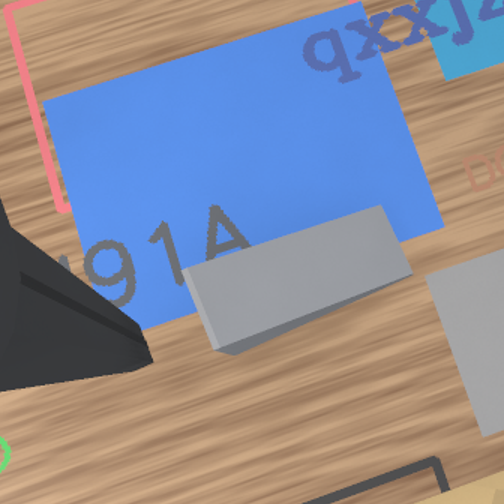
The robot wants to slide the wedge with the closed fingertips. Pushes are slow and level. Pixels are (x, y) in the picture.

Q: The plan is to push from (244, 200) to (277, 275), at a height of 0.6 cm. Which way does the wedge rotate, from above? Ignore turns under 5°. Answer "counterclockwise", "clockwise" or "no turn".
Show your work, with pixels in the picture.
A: In the picture, it goes mostly down.
The center of mass is at (281, 286).
The push's line passes through the center of mass.
Pushing down, through the center of mass, slides it with almost no turn.
Answer: no turn
